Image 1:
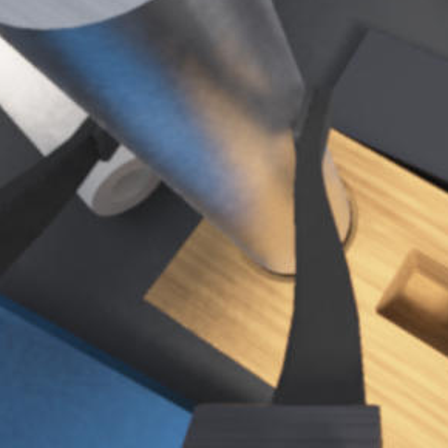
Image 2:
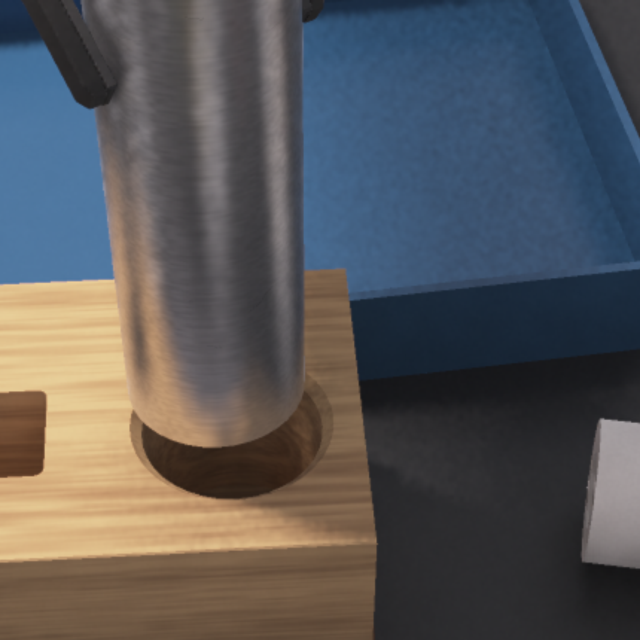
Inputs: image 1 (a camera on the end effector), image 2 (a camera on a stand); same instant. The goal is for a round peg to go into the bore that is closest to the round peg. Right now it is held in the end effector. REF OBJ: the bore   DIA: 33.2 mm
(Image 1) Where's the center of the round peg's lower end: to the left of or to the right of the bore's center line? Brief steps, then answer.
Tip at (294, 217), bore at (295, 219)
Gap along the axis ≈ 9.8 mm
Pushed straight in, it lands at (300, 226)
Its miss has a component of 5.2 px to the right
Scale that way ≈ 3.38 px/mm
Offset = 5.2 / 3.38 = 1.5 mm
Answer: Right

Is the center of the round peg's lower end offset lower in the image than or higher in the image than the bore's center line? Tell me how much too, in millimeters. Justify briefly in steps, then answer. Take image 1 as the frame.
Tip at (294, 217), bore at (295, 219)
Gap along the axis ≈ 9.8 mm
Pushed straight in, it lands at (300, 226)
Its miss has a component of 6.6 px toward the bottom of the picture
Scale that way ≈ 3.32 px/mm
Offset = 6.6 / 3.32 = 2.0 mm
Answer: Lower, 2.0 mm
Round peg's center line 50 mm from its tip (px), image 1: (250, 153)
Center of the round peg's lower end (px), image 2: (216, 381)
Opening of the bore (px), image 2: (231, 422)
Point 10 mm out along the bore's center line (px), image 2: (229, 384)
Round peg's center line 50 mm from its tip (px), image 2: (201, 155)
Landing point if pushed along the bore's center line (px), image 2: (218, 419)
